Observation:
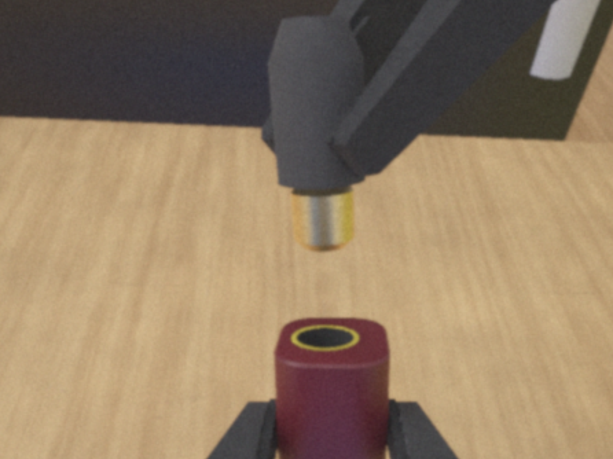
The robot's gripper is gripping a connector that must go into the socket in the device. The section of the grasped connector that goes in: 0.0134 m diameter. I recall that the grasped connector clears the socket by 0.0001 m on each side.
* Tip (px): (324, 245)
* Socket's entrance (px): (325, 337)
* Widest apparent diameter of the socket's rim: 58 px
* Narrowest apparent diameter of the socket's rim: 21 px
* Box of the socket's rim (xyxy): [296, 327, 354, 348]
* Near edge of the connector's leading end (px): (324, 251)
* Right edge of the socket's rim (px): (354, 337)
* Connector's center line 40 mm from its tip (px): (314, 40)
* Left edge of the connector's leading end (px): (303, 246)
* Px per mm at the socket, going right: 4.3
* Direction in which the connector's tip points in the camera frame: [0.04, 0.90, 0.43]
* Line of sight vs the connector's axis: 74.5°
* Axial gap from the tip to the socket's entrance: 21.7 mm
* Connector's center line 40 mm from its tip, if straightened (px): (323, 41)
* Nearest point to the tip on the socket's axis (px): (324, 245)
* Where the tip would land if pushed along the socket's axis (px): (325, 337)
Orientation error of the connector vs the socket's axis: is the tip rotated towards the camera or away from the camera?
Away
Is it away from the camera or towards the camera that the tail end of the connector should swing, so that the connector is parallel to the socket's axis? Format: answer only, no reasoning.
Away
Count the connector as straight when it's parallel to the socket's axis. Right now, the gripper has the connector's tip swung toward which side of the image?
Right
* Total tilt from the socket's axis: 4.2°
